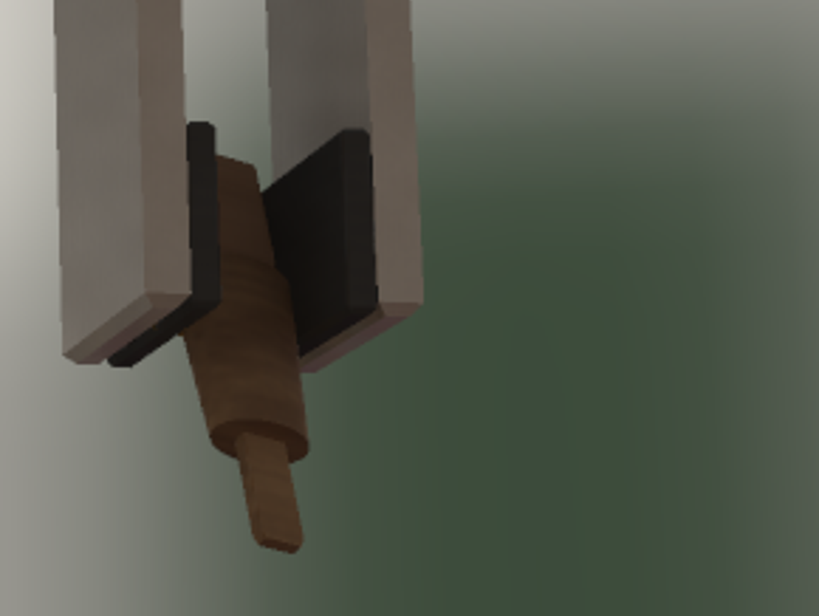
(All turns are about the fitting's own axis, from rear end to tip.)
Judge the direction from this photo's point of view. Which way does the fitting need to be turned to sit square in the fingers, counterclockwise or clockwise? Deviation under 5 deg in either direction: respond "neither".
counterclockwise
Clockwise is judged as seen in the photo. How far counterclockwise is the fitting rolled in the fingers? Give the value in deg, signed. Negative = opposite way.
-15
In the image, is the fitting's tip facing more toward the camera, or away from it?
toward
